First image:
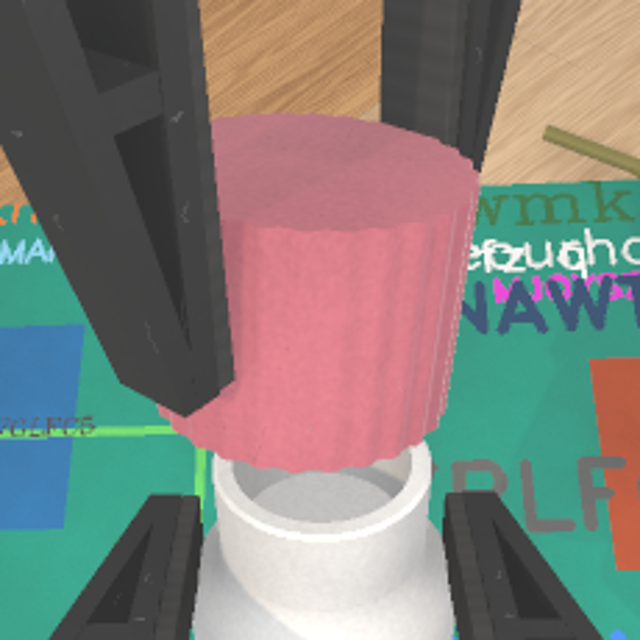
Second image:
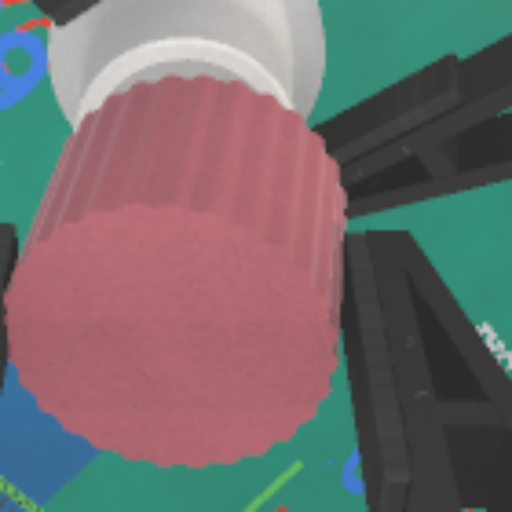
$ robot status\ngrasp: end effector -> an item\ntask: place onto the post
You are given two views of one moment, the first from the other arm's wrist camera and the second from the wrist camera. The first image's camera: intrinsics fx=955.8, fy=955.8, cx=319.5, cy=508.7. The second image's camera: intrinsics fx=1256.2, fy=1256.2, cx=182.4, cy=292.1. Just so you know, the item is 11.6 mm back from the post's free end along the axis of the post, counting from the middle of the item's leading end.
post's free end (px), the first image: (321, 458)
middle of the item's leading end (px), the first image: (300, 386)
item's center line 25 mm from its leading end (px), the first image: (310, 172)
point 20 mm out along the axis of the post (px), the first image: (320, 324)
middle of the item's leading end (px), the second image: (198, 205)
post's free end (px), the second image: (185, 143)
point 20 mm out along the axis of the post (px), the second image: (183, 233)
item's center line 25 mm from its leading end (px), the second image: (168, 340)
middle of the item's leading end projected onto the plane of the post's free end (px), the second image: (198, 155)
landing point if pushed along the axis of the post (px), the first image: (302, 460)
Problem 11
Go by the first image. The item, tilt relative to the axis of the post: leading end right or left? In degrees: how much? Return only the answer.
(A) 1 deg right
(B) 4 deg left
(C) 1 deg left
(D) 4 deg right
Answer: B
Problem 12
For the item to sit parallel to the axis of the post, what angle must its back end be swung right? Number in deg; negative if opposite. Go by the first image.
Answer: -4
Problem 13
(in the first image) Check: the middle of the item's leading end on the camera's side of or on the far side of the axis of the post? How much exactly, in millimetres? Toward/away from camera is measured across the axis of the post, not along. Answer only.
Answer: camera's side, 0.2 mm
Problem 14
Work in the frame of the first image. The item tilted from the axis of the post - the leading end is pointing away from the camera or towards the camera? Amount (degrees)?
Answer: towards, 6 deg
